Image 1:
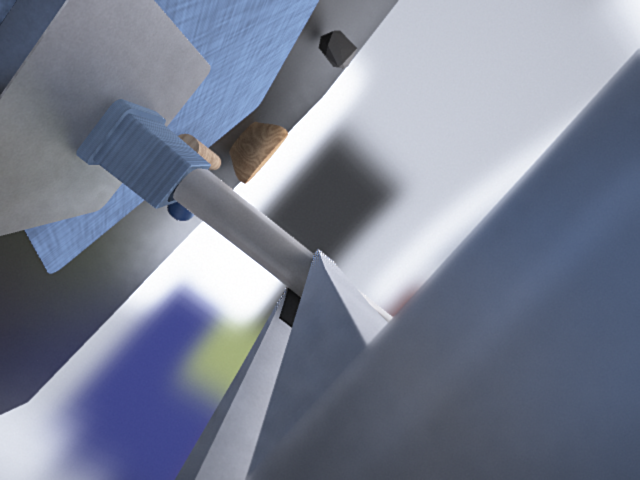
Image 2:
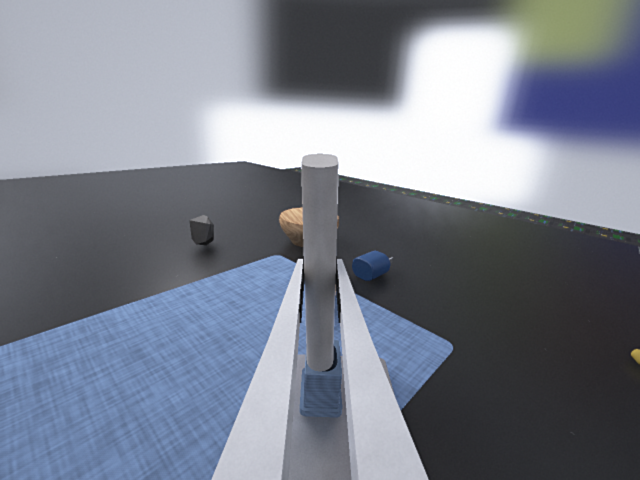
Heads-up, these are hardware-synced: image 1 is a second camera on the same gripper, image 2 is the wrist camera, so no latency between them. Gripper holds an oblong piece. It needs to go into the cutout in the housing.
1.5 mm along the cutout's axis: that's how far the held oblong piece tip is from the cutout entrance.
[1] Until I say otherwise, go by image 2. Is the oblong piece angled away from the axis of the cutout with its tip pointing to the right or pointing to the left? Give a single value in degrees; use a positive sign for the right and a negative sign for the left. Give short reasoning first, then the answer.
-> Tip at [319, 354]
50 mm back along its center line: [319, 282]
If it were straight, that would be at [325, 277]
The difference has a component of 4.5 px to the left
At about 1.98 px/mm, that's 4.5 / 1.98 = 2.3 mm
Its back end leans asin(2.3 / 50) = 3° that way, so its tip points to the right
=> 3
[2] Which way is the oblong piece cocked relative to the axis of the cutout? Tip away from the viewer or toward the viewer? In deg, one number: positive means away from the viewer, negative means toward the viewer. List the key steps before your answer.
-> Tip at [319, 354]
50 mm back along its center line: [319, 282]
If it were straight, that would be at [325, 277]
The difference has a component of 5.6 px toward the viewer
At about 0.97 px/mm, that's 5.6 / 0.97 = 5.8 mm
Its back end leans asin(5.8 / 50) = 7° that way, so its tip points away from the viewer
=> 7
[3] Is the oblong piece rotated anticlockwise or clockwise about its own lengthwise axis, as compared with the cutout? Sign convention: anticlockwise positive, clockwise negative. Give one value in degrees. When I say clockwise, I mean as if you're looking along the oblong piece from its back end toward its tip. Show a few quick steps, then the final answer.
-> Across its tip, its midline runs from [307, 354] to [332, 354]
Matched to the cutout, that would run from [307, 354] to [332, 354]
So it's rolled about 0°
=> 0
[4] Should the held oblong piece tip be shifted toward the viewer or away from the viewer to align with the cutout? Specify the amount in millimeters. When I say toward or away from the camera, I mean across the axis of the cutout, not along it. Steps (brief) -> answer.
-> Image 2: tip at [319, 354], cutout at [323, 355]
Image 1: tip at [192, 184], cutout at [186, 185]
Let g be the gap along the axis, d the offset away from image 2's camera, and s the offset to the right in image 2
s ≈ -1.9 mm
In image 2 it looks 0.5 mm out along the axis: 0.74 g + 0.67 d = 0.5
In image 1 it looks 1.3 mm out along the axis: 0.98 g + 0.18 d + 0.04 s = 1.3
Solving: g = 1.6 mm, d = -1.0 mm
=> away, 1.0 mm
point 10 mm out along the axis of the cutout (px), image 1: [207, 202]
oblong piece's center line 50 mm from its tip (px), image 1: [293, 264]
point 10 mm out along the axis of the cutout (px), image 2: [324, 341]
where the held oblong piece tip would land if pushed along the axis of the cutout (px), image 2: [319, 356]
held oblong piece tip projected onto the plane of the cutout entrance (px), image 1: [189, 181]
